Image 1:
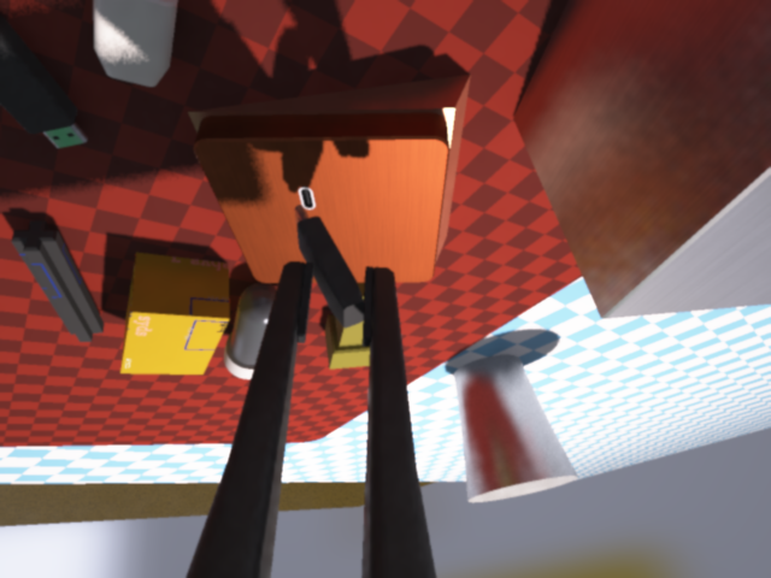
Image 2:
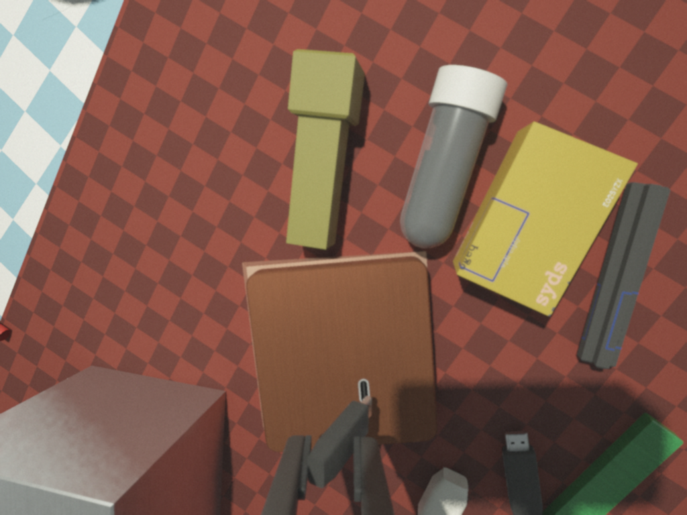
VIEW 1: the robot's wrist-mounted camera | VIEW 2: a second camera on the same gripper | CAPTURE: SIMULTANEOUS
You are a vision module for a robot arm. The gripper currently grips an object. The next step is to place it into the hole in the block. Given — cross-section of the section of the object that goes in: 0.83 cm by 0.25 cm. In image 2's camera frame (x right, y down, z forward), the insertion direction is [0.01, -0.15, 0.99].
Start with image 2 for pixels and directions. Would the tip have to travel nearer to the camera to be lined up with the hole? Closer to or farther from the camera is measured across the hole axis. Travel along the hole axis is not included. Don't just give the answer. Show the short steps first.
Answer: Image 2: tip at (368, 405), hole at (364, 391)
Image 1: tip at (299, 214), hole at (307, 198)
Let g be the gap along the axis, d the offset away from image 2's camera, and s the offset to the right in image 2
s ≈ 1.3 mm
In image 2 it looks 5.0 mm out along the axis: 0.44 g + 0.9 d - 0.01 s = 5.0
In image 1 it looks 4.7 mm out along the axis: 0.77 g - 0.62 d + 0.13 s = 4.7
Solving: g = 7.4 mm, d = 1.9 mm
Final answer: Yes
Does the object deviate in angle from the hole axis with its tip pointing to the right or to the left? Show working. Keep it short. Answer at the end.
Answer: Tip at (368, 405)
30 mm back along its center line: (326, 458)
If it were straight, that would be at (372, 457)
The difference has a component of 46.1 px to the left
At about 3.4 px/mm, that's 46.1 / 3.4 = 13.6 mm
Its tail end leans asin(13.6 / 30) = 27° that way, so its tip points to the right
Final answer: Right
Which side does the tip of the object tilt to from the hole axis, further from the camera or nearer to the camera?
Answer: Nearer
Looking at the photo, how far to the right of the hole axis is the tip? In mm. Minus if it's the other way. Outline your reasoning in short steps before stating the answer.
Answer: Tip at (368, 405), hole at (364, 391)
Gap along the axis ≈ 7.5 mm
Pushed straight in, it lands at (367, 395)
Its miss has a component of 3.5 px to the right
Scale that way ≈ 2.65 px/mm
Offset = 3.5 / 2.65 = 1.3 mm
Final answer: +1.3
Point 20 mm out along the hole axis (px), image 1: (301, 256)
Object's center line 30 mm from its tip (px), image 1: (343, 295)
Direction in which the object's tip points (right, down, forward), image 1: [-0.45, -0.74, 0.49]
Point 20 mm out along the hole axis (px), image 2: (365, 419)
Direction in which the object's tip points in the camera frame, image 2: [0.46, -0.22, 0.86]
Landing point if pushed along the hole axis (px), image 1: (301, 194)
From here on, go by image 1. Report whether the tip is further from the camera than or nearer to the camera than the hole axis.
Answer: Nearer
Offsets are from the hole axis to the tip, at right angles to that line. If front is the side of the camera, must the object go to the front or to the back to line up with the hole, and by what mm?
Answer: To the back, 1.6 mm.
